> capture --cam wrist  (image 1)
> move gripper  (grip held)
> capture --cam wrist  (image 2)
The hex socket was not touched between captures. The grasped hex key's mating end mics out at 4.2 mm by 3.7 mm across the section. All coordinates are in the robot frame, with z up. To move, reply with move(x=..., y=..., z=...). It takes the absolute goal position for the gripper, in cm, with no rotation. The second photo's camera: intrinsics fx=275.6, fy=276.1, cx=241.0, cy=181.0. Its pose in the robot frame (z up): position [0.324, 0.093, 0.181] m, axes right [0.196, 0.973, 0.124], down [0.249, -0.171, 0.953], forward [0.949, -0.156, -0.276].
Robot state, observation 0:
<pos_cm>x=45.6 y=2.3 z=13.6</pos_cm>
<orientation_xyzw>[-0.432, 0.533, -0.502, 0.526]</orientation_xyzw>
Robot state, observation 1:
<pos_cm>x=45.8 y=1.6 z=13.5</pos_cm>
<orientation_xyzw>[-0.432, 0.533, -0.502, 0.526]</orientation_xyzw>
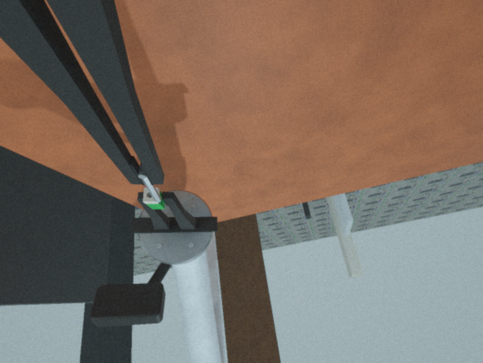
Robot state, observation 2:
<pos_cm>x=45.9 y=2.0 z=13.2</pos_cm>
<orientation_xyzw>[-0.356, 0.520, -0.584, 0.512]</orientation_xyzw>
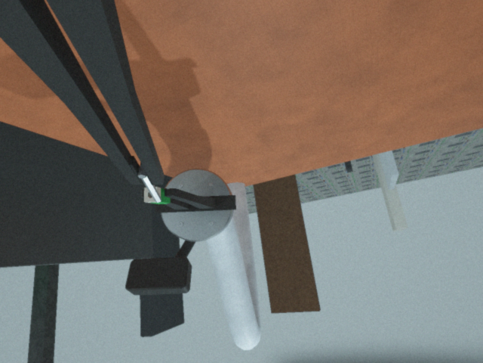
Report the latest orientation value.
[-0.356, 0.520, -0.584, 0.512]
